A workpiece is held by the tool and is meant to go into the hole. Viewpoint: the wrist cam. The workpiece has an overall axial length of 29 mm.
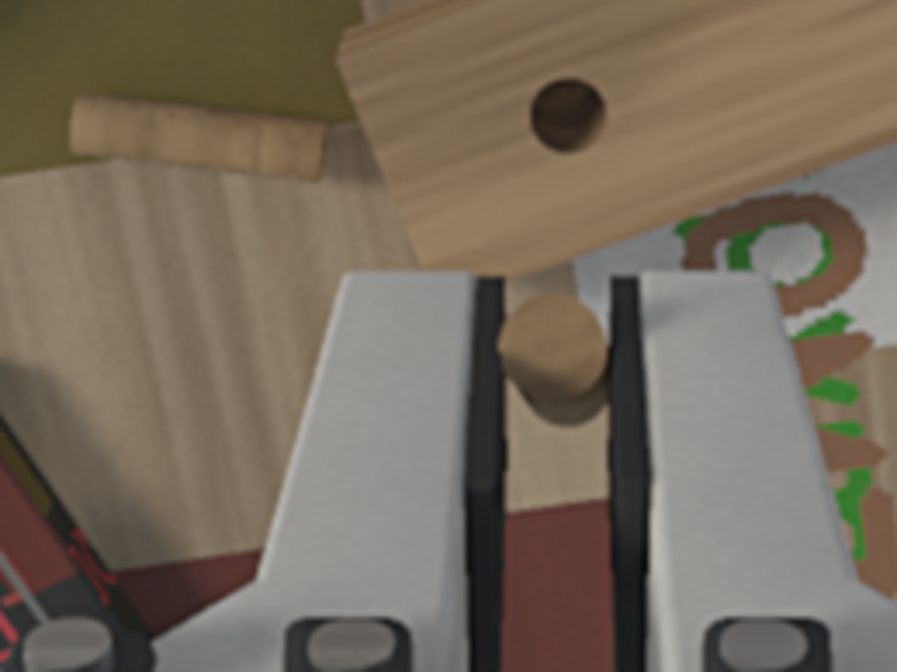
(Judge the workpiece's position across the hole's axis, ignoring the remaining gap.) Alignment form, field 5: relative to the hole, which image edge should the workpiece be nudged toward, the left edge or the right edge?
Right edge
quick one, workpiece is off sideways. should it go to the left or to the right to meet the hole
to the right
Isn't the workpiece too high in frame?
No
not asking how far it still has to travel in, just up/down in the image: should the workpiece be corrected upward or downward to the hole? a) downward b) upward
b
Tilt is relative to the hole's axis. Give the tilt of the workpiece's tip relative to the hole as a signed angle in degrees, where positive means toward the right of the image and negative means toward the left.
+3°
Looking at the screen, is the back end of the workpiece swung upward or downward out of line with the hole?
upward
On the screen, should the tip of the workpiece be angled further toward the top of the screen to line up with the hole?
Yes
